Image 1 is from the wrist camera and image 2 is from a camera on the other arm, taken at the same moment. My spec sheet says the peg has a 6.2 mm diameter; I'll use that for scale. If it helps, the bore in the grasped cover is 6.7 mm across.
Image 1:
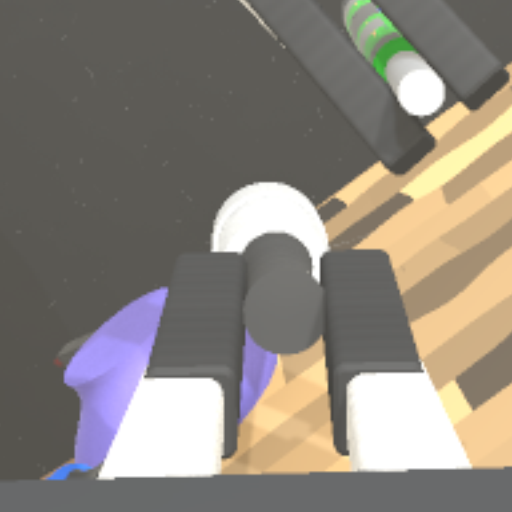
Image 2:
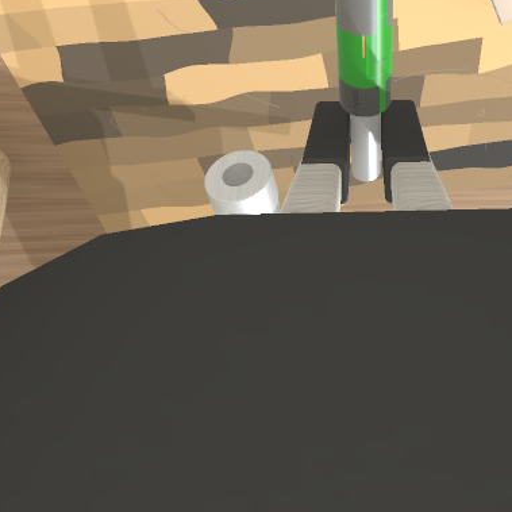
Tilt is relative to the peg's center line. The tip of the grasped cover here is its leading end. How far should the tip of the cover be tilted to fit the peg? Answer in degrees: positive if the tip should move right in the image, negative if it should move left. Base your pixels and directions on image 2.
+5°
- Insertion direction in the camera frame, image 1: [-0.05, -0.13, 0.99]
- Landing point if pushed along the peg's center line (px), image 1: (267, 234)
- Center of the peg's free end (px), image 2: (366, 170)
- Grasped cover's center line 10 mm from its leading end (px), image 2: (247, 203)
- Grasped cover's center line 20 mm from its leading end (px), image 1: (274, 264)
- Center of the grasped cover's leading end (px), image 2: (237, 174)
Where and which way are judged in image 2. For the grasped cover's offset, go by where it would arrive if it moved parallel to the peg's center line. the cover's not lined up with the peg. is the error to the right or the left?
to the left
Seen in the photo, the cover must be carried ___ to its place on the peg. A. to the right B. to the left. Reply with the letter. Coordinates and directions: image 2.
A
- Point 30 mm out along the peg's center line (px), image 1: (449, 132)
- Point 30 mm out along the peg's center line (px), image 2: (367, 250)
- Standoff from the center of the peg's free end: 1 mm
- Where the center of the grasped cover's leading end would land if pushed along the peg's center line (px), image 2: (237, 171)
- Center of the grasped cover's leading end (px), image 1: (267, 236)
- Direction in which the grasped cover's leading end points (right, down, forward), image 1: [-0.10, -0.05, 0.99]
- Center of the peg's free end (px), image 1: (421, 92)
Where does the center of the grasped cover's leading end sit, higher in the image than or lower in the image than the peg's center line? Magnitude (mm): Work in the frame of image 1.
19 mm lower
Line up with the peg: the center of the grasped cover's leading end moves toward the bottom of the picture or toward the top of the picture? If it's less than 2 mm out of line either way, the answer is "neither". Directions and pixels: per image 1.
Up
